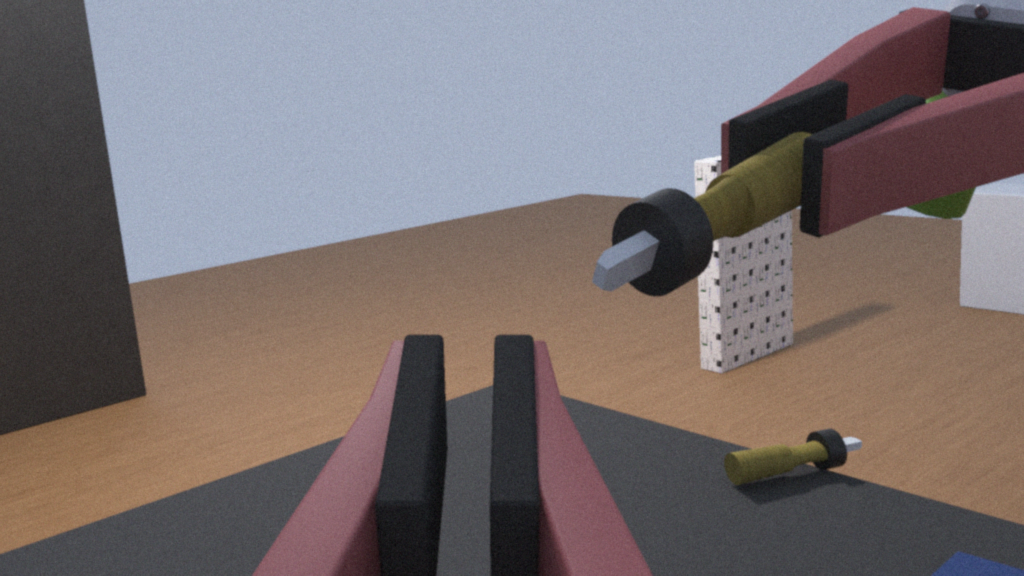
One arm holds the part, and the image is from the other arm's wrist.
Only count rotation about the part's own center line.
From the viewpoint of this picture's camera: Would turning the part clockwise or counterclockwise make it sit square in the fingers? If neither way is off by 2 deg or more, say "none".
counterclockwise
